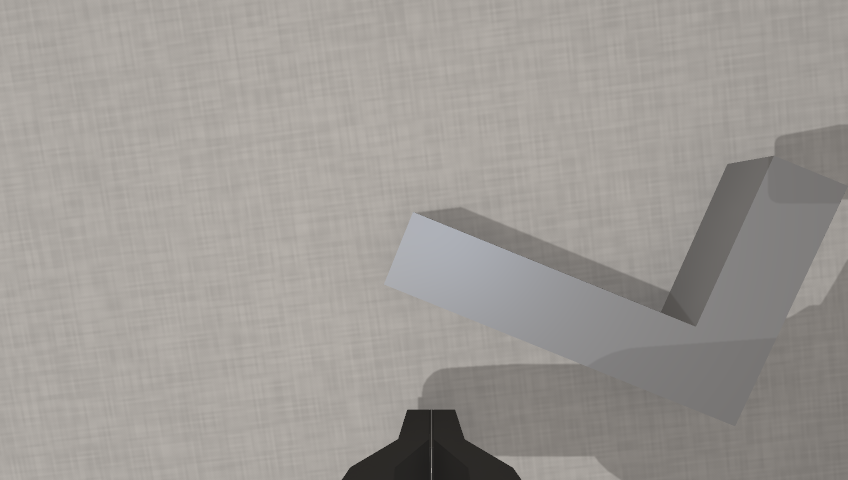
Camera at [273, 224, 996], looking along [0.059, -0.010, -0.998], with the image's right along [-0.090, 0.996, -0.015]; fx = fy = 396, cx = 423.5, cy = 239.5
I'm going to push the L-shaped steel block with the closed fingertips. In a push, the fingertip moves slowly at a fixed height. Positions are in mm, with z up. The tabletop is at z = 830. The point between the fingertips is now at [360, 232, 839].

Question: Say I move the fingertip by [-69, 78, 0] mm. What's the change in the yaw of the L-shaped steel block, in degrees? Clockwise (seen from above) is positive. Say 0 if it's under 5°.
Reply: 0
